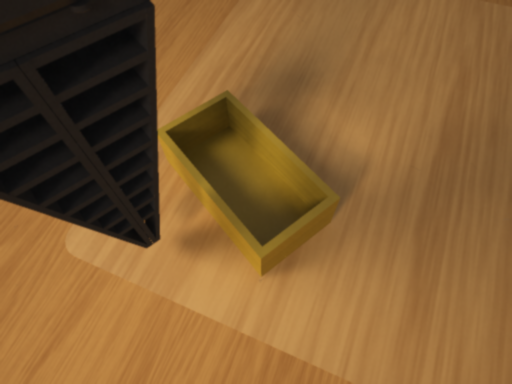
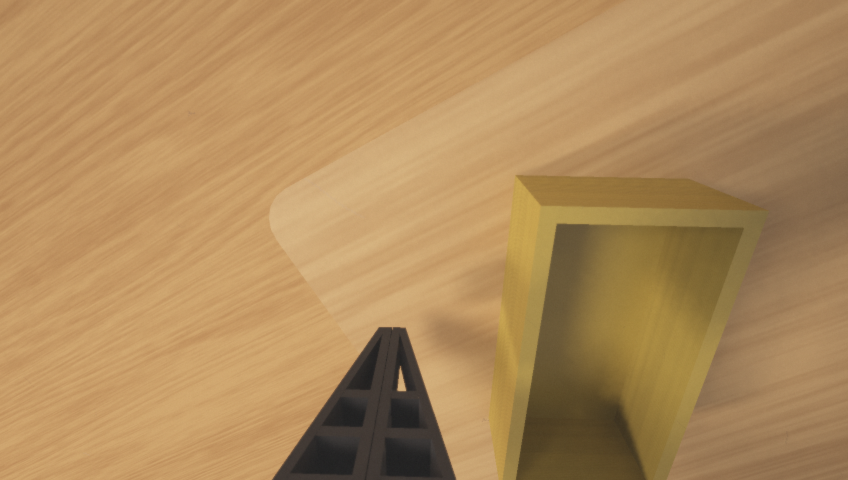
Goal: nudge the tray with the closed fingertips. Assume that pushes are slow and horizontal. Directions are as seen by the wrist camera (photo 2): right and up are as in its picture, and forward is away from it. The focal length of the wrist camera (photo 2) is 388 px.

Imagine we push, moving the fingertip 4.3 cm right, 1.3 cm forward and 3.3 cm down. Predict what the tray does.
It slides, and turns counterclockwise by about 20° (seen from above).

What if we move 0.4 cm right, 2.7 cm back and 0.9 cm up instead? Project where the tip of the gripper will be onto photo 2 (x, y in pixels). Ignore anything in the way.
(398, 335)

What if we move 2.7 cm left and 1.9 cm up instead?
(299, 275)

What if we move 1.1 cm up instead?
(392, 305)

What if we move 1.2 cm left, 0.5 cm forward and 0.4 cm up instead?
(355, 326)
